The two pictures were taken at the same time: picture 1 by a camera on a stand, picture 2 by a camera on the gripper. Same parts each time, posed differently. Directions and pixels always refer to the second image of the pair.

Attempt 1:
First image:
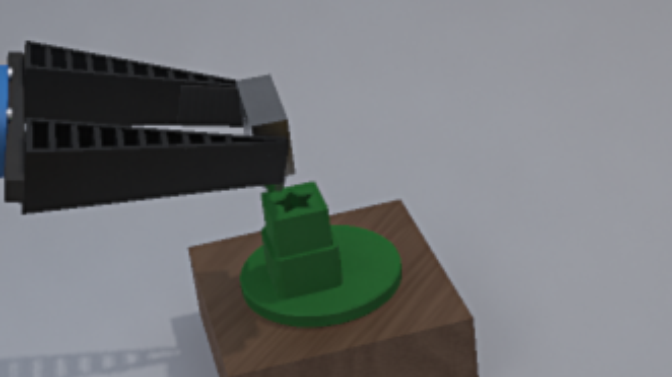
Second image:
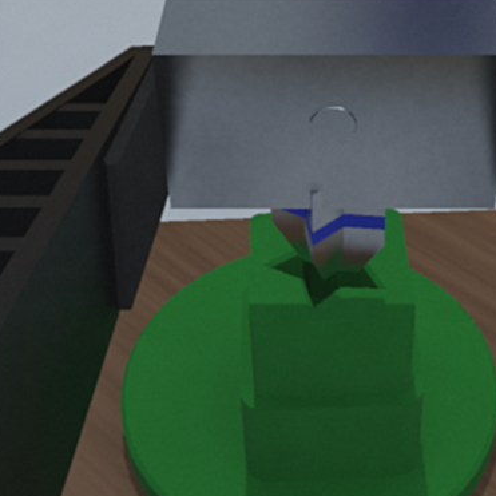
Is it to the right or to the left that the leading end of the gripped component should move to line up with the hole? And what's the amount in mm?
left, 1 mm
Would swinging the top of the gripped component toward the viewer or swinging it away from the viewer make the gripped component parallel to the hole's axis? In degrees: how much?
0°
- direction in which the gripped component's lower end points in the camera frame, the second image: [0.00, 0.80, 0.60]

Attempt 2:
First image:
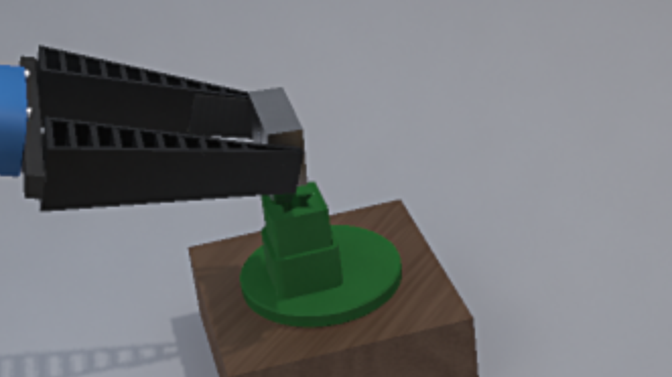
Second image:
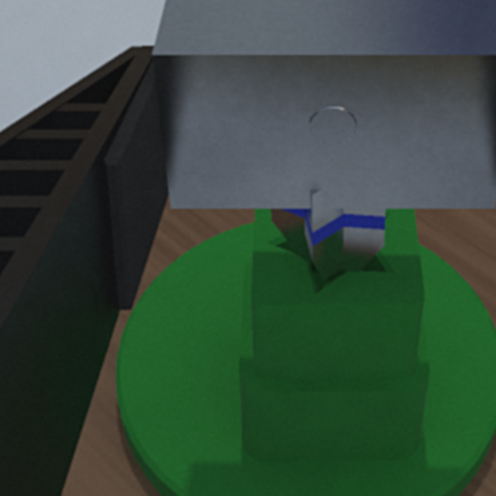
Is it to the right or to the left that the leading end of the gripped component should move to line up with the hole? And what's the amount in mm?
0 mm
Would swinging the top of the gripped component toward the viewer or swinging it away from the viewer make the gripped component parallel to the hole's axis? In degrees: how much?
toward, 3°
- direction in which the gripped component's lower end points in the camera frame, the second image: [0.00, 0.80, 0.60]

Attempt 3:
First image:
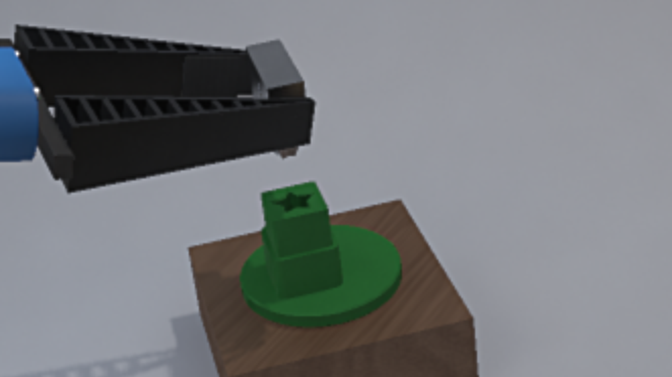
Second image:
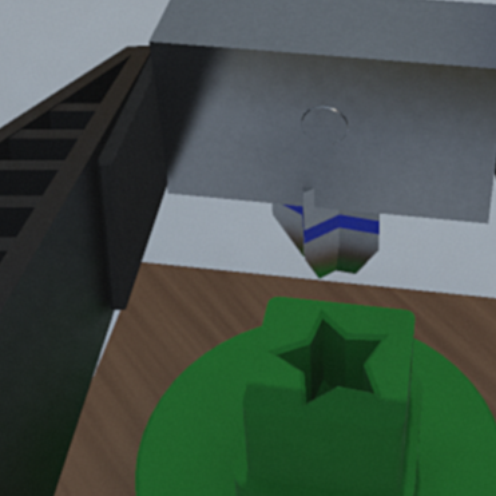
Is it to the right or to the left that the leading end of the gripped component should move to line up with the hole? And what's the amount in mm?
0 mm
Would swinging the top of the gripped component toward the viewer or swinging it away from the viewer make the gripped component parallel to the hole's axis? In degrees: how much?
0°
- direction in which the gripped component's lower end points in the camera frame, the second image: [0.00, 0.80, 0.60]

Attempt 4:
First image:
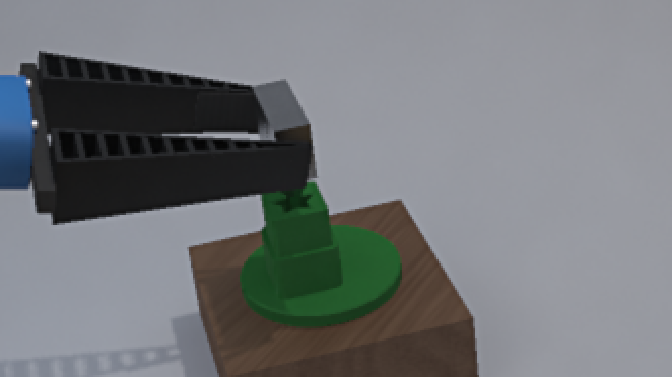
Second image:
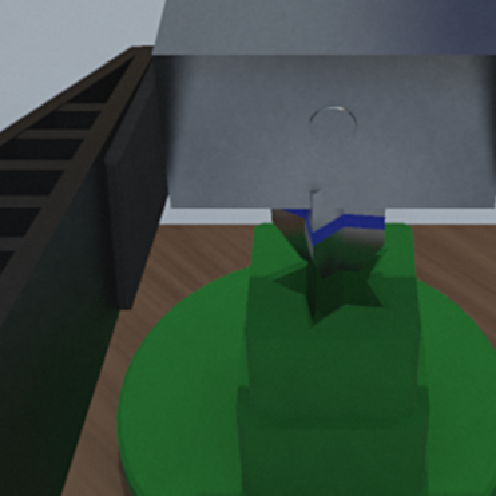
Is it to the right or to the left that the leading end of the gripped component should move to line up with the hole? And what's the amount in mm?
0 mm
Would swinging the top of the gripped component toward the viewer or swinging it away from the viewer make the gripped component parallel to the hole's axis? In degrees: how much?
0°
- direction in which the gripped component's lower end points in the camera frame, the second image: [0.00, 0.80, 0.60]
